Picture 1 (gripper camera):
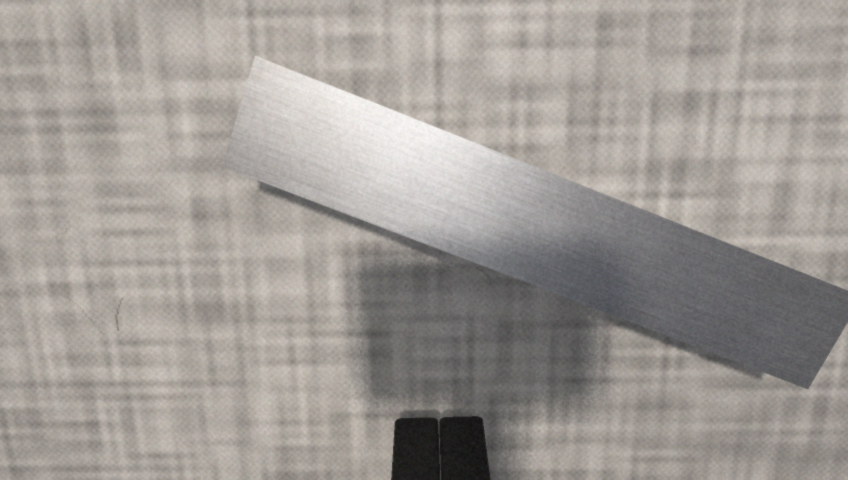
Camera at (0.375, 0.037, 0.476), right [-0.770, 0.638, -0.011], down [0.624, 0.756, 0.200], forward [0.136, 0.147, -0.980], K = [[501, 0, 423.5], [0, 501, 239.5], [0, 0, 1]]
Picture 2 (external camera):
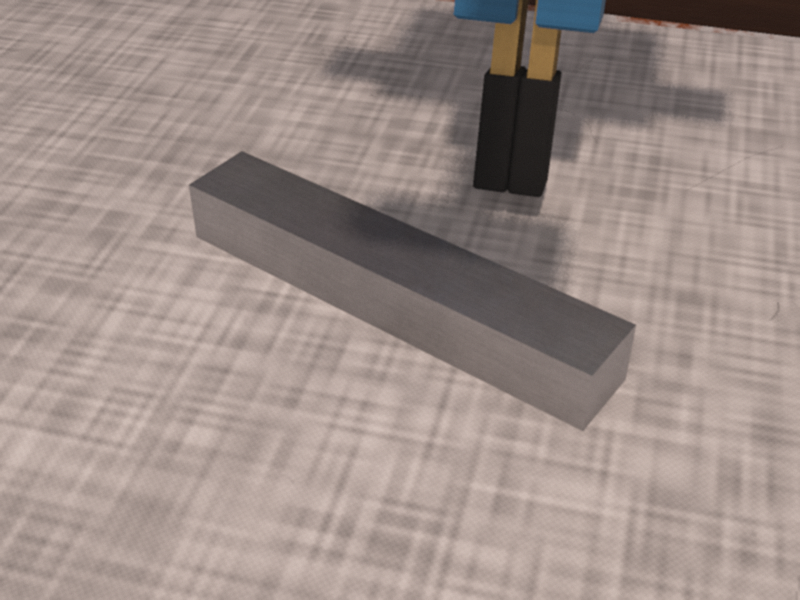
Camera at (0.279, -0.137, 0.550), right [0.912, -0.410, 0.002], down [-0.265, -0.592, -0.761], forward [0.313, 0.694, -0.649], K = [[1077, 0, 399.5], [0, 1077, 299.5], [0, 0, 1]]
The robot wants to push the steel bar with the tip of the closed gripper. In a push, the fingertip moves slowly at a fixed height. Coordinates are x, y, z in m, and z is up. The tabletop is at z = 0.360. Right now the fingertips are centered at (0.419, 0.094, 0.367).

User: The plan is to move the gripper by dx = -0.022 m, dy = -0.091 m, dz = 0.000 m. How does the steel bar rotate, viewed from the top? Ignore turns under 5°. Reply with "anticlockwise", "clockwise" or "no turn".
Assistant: clockwise
